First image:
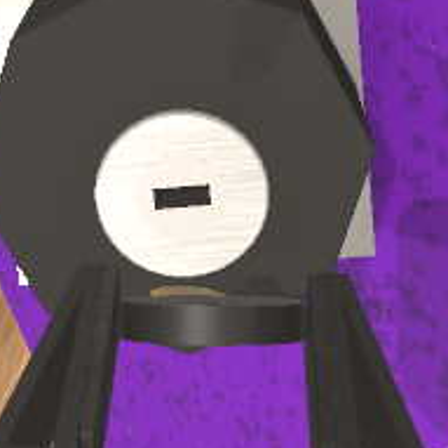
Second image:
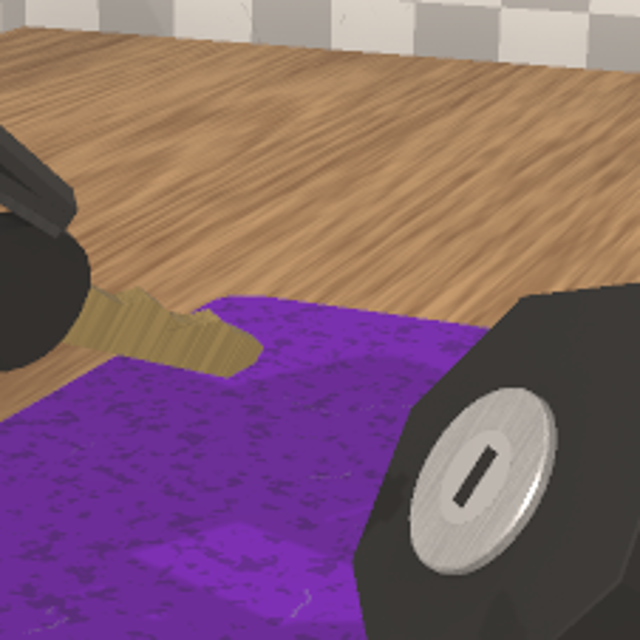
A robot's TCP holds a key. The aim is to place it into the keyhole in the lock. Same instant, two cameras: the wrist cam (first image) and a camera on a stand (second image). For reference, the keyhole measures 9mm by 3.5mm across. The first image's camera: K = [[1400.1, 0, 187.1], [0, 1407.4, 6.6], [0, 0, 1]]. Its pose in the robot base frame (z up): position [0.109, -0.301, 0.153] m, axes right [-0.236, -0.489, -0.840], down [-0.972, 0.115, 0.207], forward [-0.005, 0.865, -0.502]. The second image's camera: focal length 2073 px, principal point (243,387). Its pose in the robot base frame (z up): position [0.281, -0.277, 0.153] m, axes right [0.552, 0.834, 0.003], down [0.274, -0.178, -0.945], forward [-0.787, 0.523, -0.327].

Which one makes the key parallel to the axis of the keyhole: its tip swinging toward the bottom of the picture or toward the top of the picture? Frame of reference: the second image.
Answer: down
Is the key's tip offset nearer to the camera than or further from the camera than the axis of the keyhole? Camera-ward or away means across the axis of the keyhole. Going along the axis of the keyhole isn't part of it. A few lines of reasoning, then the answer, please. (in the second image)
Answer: The second image: tip at (253,349), keyhole at (475,476)
The first image: tip at (171,297), keyhole at (182,197)
Let g be the gap along the axis, d the offset away from the second image's camera, and s the offset downward in the second image
s ≈ -0.1 mm
In the second image it looks 32.4 mm out along the axis: 0.85 g + 0.53 d = 32.4
In the first image it looks 13.0 mm out along the axis: 0.36 g + 0.9 d - 0.25 s = 13.0
Solving: g = 38.8 mm, d = -1.1 mm
Answer: nearer
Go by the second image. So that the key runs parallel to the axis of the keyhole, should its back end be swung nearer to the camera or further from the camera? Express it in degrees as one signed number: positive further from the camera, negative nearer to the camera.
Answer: 20
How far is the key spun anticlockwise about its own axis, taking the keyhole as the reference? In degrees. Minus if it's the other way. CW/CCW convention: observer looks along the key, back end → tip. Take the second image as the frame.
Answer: -7
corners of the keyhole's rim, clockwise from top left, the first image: (152,189), (209,184), (211,204), (155,209)
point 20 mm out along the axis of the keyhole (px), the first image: (178,247)
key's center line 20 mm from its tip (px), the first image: (188,306)
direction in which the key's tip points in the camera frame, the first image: [-0.12, 0.15, 0.98]
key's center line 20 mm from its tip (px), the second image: (138,322)
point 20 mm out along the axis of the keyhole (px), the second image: (363,412)
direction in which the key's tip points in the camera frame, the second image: [0.70, 0.15, 0.70]
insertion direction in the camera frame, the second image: [0.79, 0.44, 0.43]
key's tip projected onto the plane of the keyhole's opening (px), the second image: (480,479)
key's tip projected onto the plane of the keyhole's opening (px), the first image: (179,189)
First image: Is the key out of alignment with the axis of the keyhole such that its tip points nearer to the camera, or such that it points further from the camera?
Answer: further
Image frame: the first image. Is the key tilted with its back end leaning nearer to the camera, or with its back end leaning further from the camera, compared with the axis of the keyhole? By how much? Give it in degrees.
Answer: nearer, 23 degrees
